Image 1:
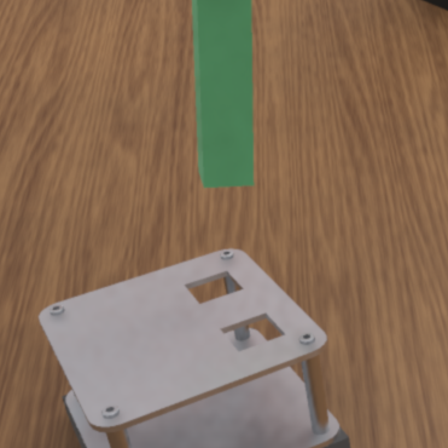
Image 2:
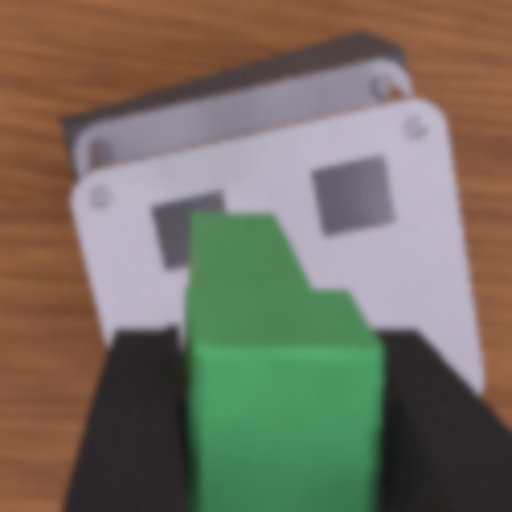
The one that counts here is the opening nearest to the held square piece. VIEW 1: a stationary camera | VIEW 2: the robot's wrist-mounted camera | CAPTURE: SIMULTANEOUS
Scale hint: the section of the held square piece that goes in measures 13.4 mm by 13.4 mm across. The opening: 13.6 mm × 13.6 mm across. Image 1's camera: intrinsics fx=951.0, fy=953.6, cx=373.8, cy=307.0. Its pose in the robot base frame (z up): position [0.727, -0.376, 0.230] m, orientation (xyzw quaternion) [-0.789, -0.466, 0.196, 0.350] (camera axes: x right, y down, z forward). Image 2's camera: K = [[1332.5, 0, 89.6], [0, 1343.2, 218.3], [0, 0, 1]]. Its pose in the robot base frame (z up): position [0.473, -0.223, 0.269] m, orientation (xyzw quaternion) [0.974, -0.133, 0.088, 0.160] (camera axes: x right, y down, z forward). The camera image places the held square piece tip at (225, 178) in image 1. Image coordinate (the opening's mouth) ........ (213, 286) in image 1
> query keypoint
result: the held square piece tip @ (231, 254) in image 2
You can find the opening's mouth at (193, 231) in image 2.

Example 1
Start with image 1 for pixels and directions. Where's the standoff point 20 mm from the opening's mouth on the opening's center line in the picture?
(200, 225)
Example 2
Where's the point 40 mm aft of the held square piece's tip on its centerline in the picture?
(221, 28)
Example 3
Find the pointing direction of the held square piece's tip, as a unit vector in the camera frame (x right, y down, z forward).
[-0.05, 0.89, 0.46]
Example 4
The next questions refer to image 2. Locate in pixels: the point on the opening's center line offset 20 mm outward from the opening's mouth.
(201, 273)
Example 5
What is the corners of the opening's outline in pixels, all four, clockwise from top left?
(149, 205), (222, 189), (236, 257), (165, 272)
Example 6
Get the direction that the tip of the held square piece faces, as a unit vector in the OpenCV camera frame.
[0.04, -0.20, 0.98]
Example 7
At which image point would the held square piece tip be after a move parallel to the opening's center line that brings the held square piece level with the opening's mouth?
(213, 184)
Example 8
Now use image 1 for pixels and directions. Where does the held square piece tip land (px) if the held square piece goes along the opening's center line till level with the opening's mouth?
(246, 285)
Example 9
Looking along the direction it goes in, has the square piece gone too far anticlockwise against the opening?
No
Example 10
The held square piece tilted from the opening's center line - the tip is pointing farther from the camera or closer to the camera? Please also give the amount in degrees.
closer, 2°
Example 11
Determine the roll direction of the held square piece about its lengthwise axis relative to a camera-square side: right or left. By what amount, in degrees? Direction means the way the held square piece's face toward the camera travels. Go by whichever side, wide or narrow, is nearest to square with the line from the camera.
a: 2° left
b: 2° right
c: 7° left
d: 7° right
d
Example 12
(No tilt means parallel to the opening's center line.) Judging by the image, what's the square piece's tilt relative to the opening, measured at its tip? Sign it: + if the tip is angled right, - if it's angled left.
-9°
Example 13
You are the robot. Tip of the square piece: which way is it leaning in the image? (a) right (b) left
b
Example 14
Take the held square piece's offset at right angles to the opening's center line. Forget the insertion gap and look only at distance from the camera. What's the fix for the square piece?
Move it away from the camera.
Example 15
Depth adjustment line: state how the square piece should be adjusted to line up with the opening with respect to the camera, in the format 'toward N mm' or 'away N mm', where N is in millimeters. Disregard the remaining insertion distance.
away 3.1 mm
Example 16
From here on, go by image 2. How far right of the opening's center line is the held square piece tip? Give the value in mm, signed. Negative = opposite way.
5.5
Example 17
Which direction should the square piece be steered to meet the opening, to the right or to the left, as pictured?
It should be steered to the left.
